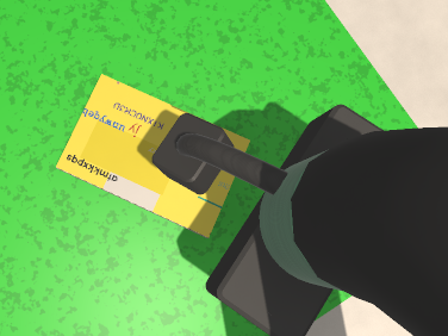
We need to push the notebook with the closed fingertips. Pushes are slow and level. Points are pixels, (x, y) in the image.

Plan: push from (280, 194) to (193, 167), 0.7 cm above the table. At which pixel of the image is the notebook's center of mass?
(153, 154)

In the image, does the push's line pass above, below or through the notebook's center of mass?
Through it

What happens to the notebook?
It slides along with almost no turn.
